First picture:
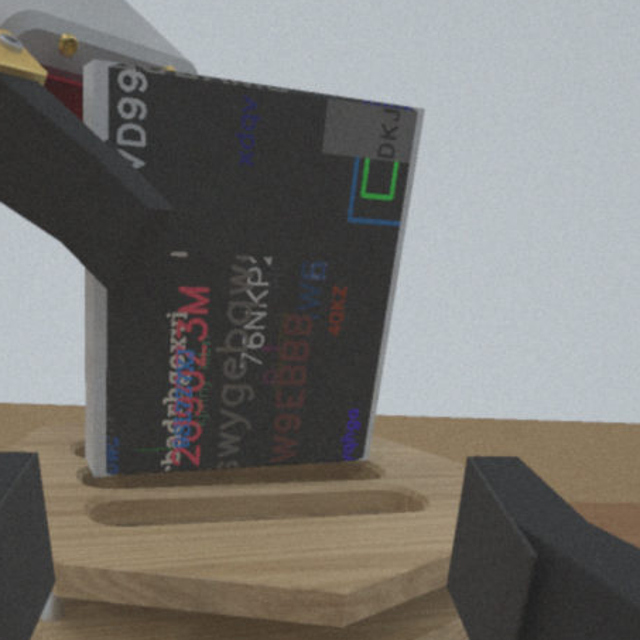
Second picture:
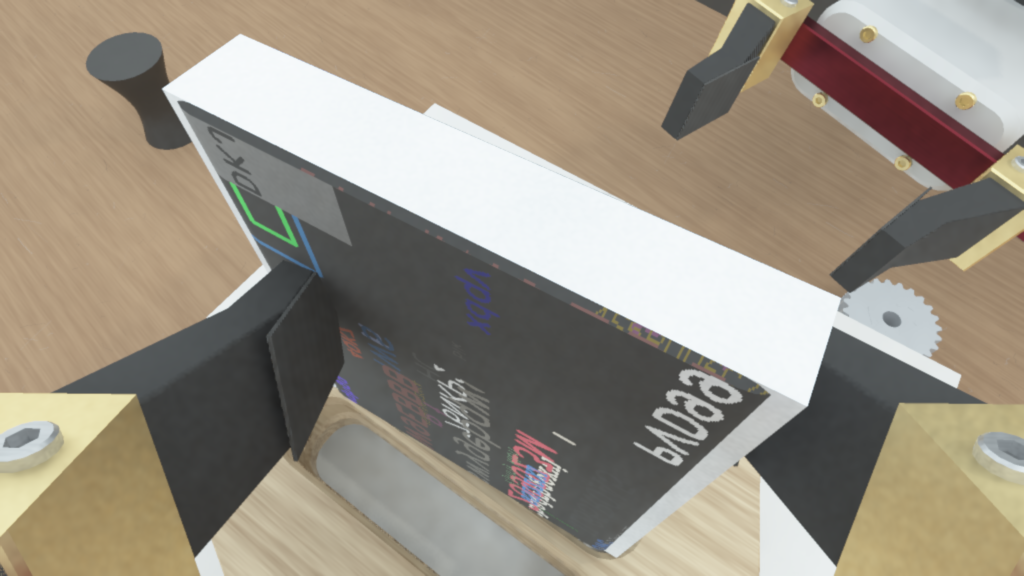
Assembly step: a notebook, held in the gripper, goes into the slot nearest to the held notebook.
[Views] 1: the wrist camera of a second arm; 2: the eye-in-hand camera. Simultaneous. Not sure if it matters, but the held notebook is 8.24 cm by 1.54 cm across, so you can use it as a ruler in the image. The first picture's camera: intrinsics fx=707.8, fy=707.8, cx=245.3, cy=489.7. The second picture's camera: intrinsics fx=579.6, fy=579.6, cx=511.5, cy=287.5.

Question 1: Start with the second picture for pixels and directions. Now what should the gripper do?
Swing the notebook's rear end 3° left and 3° towards the camera, pivoting on its bottom. Twist it 5° clockwise, as seen from its rear end. Shift the notebook 4 mm right and 3 mm away from the camera. Then push it straight in.
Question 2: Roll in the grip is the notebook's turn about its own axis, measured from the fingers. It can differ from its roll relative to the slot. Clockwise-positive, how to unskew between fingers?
-29°
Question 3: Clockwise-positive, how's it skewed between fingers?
+29°
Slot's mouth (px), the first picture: (238, 471)
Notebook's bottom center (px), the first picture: (235, 459)
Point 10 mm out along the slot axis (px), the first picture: (240, 437)
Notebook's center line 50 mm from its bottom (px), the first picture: (250, 278)
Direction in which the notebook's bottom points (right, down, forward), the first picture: [-0.08, 0.92, 0.39]
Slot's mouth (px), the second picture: (490, 427)
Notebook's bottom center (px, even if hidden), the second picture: (476, 440)
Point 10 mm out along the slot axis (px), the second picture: (488, 415)
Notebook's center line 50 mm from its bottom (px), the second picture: (472, 350)
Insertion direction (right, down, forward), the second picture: [0.00, 0.49, 0.87]
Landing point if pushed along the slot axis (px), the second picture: (477, 443)
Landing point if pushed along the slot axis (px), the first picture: (234, 465)
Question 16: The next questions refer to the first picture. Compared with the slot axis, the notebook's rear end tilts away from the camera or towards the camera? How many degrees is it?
Towards, 3°
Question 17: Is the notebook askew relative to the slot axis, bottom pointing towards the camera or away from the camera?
Away
